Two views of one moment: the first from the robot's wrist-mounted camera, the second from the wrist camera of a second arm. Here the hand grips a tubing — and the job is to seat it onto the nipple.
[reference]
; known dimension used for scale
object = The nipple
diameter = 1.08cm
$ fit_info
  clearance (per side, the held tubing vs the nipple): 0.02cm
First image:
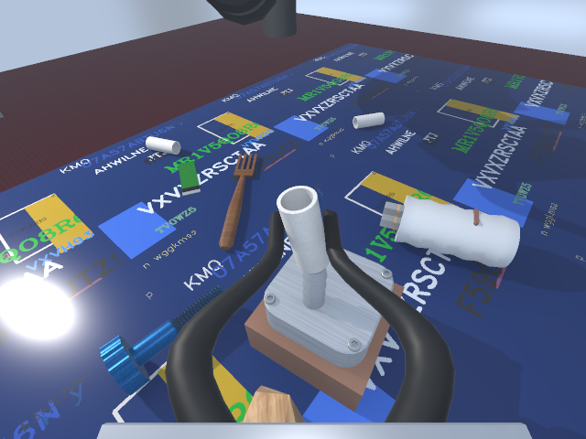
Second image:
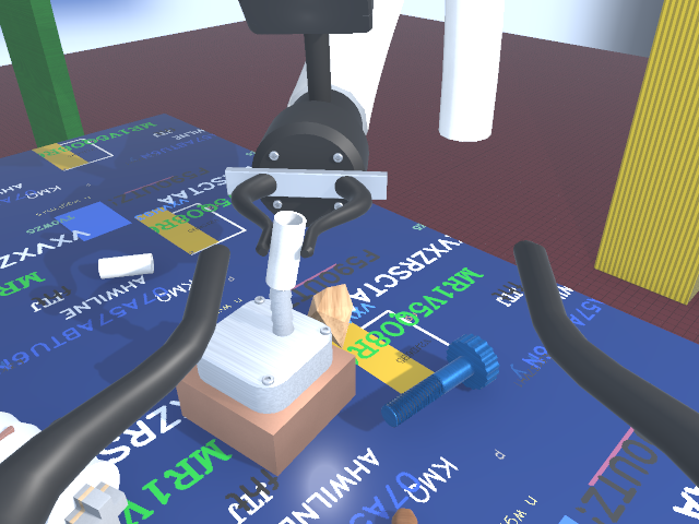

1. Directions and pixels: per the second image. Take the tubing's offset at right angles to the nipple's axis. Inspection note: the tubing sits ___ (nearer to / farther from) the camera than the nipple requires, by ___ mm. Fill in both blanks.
Nearer to, 1.5 mm
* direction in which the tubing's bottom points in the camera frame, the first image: [0.21, 0.69, 0.69]
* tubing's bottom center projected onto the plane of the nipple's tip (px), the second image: [281, 286]

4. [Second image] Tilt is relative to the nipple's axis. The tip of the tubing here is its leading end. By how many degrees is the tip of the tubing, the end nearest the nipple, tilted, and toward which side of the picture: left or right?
11° to the left

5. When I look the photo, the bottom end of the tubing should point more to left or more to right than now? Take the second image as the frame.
right

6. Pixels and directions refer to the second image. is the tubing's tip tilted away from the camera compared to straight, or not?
yes
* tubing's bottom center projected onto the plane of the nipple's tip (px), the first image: [313, 263]
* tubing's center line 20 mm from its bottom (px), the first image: [304, 227]
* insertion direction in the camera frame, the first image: [0.02, 0.71, 0.70]
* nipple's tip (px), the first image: [315, 265]
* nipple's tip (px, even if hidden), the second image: [279, 284]
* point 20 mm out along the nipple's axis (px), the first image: [317, 233]
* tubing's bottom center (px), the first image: [313, 259]
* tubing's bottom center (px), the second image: [280, 282]
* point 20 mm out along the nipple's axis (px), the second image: [276, 248]
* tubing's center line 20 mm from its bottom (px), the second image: [286, 246]

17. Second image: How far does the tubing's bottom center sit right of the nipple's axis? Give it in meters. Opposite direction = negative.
+0.0006
